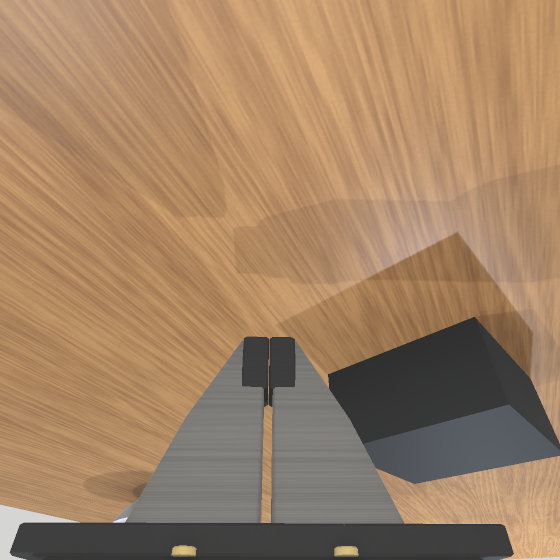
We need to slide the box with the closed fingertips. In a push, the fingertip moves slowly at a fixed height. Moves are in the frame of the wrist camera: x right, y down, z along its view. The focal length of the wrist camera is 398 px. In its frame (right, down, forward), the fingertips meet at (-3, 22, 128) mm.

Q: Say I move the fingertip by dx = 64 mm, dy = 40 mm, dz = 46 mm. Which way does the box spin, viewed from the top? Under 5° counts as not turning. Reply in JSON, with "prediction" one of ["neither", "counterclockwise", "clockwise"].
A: {"prediction": "neither"}

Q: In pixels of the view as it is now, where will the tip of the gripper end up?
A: (418, 420)

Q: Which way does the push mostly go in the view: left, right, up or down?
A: right

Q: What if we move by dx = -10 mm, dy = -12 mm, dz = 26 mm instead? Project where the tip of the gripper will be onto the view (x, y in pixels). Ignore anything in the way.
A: (244, 306)

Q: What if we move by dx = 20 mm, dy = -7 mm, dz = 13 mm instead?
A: (327, 320)

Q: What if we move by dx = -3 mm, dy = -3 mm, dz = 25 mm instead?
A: (262, 328)

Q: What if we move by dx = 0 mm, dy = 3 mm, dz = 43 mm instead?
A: (271, 337)

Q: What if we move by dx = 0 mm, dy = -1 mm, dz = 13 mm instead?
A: (270, 337)
